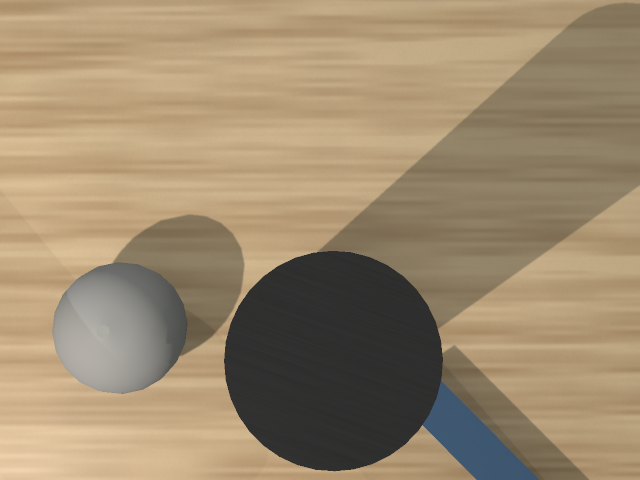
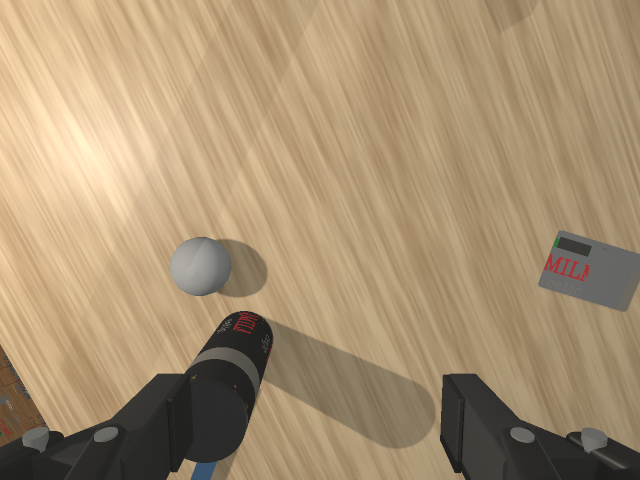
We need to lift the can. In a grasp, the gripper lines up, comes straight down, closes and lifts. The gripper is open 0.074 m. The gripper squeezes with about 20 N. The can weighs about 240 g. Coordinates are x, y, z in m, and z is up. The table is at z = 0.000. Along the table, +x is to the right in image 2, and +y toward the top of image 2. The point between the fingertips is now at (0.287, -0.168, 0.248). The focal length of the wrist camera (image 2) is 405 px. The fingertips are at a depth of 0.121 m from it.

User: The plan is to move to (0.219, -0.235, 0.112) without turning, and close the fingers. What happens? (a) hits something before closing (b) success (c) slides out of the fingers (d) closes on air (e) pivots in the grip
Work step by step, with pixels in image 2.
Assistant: Open fingertips: (159, 387) and (272, 387)
Their height above the table: 0.112 m
Way in: clear.
The fingers overlap it by 0.022 m from their tips.
Width at the pads: 0.052 m
Once gripped, the pads press on it head-on.
Weight: about 240 g
Center of mass: (228, 371), 0.012 m horizontally from the middle of where it's gripped
The pads can hold that.
Answer: b
